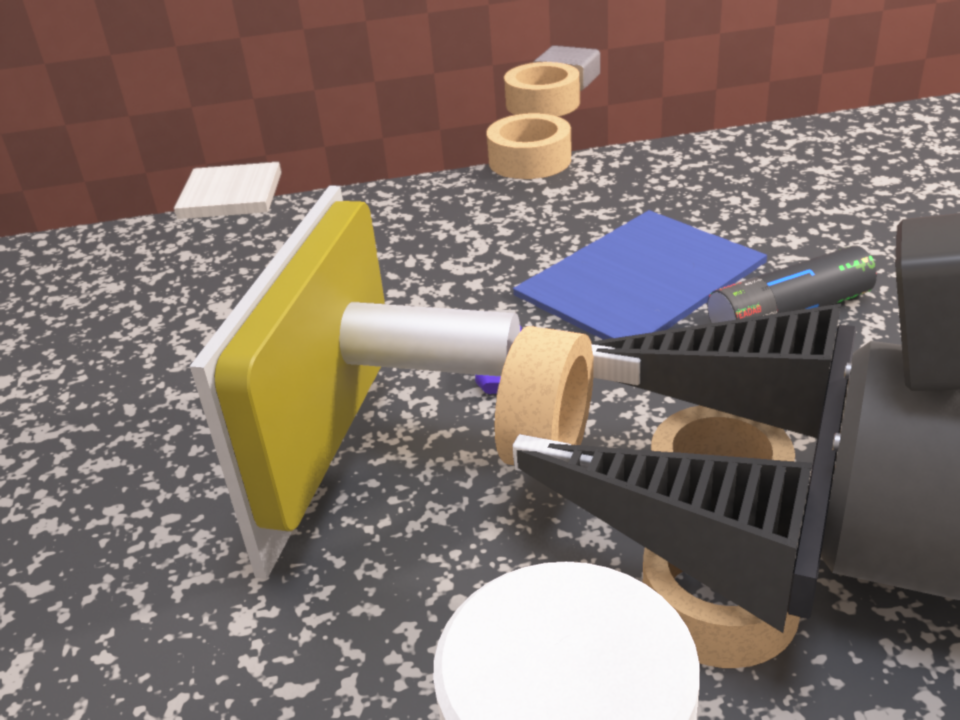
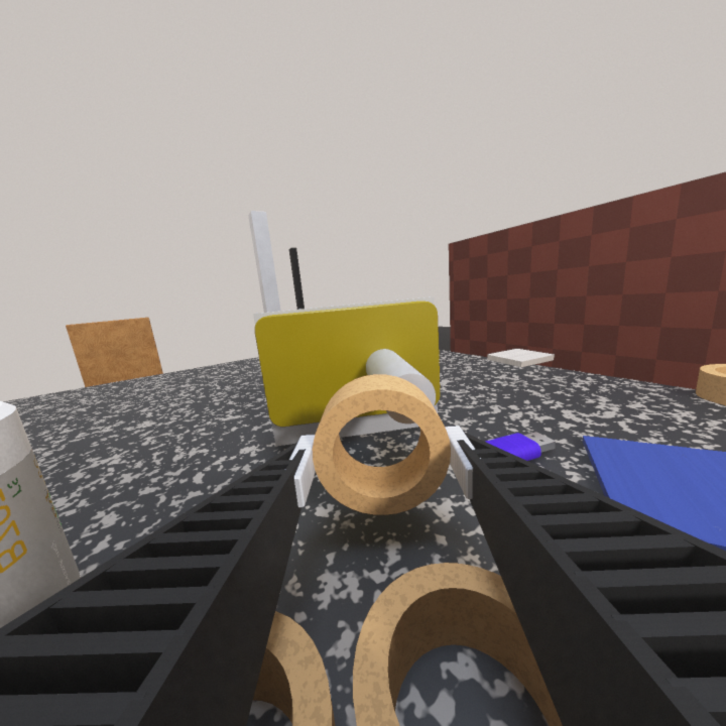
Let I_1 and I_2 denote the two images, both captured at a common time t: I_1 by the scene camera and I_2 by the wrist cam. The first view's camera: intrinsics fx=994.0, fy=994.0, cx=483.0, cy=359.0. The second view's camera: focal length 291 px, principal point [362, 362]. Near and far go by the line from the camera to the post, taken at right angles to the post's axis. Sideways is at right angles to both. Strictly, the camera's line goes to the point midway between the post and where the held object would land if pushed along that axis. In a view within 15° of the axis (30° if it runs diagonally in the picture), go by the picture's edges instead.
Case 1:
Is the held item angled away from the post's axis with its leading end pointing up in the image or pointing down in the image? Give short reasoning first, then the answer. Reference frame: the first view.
Leading end at [519, 395]
10 mm back along its center line: [548, 400]
If it were straight, that would be at [549, 397]
The difference has a component of 2.5 px down in the image
At about 3.07 px/mm, that's 2.5 / 3.07 = 0.8 mm
Its tail end leans asin(0.8 / 10) = 5° that way, so its leading end points up in the image
=> up
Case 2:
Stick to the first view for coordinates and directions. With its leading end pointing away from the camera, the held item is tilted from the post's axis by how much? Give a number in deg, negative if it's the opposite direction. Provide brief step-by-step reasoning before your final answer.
Leading end at [519, 395]
10 mm back along its center line: [548, 400]
If it were straight, that would be at [549, 397]
The difference has a component of 0.6 px towards the camera
At about 0.5 px/mm, that's 0.6 / 0.5 = 1.2 mm
Its tail end leans asin(1.2 / 10) = 7° that way, so its leading end points away from the camera
=> 7
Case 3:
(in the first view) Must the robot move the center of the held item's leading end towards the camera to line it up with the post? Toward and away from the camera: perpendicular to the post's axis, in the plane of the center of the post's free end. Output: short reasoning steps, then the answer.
The first view: leading end at [519, 395], post at [513, 345]
The second view: leading end at [379, 430], post at [410, 399]
Let g be the gap along the axis, d the offset away from the first view's camera, and s the offset downward in the first view
s ≈ 16.3 mm
In the first view it looks 3.2 mm out along the axis: 0.98 g + 0.2 d = 3.2
In the second view it looks 2.1 mm out along the axis: 0.42 g + 0.86 d + 0.29 s = 2.1
Solving: g = 4.3 mm, d = -5.2 mm
=> no
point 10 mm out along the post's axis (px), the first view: [542, 347]
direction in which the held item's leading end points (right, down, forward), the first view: [-0.93, -0.15, 0.34]
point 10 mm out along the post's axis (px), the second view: [417, 408]
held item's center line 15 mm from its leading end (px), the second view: [380, 450]
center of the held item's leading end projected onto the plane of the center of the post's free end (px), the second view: [377, 425]
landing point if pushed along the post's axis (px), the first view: [506, 393]
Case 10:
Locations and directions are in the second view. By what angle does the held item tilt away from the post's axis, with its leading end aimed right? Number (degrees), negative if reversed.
7
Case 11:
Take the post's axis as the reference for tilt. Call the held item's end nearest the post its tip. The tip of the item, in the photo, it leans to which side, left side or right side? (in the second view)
right
